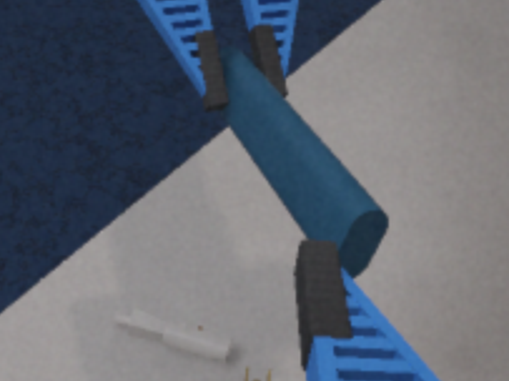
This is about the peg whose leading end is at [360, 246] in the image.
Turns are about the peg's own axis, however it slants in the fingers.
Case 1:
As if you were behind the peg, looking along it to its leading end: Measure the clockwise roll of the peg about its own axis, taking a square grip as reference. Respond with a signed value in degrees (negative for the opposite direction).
-21

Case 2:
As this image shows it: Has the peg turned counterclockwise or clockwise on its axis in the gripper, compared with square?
Clockwise

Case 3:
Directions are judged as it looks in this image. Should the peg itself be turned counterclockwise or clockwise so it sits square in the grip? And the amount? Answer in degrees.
Counterclockwise, 21°

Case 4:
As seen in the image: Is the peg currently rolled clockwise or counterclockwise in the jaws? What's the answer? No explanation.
Clockwise
